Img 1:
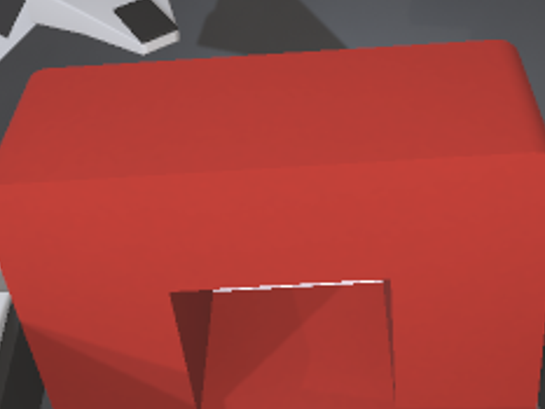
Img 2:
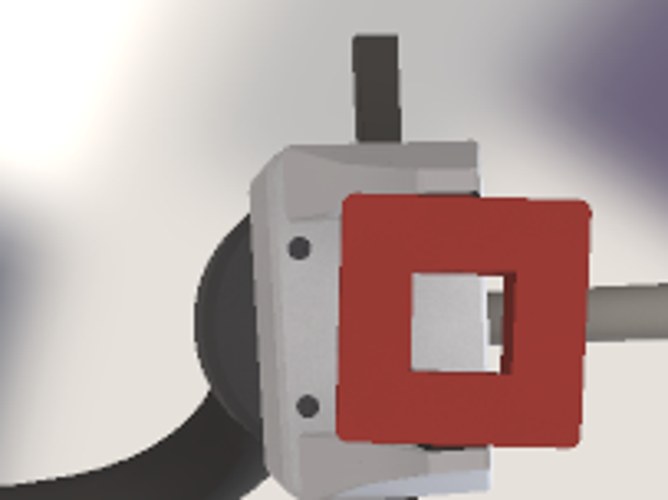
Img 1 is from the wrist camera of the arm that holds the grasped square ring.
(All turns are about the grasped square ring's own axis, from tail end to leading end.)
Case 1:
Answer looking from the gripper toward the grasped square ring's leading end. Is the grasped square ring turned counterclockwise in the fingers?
yes
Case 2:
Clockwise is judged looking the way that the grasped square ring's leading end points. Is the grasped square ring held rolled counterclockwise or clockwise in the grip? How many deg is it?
5 degrees counterclockwise
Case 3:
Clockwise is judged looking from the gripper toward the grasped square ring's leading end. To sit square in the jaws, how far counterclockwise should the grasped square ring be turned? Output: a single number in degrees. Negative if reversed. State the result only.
-5
